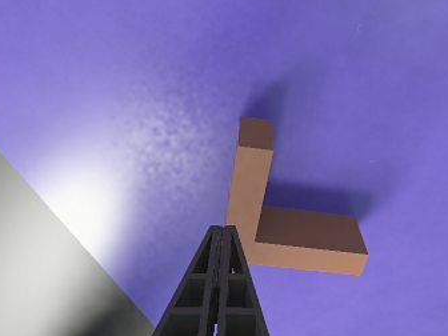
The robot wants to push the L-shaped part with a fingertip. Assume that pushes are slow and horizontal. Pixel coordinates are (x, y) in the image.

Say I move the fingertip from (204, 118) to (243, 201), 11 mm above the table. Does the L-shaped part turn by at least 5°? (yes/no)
no
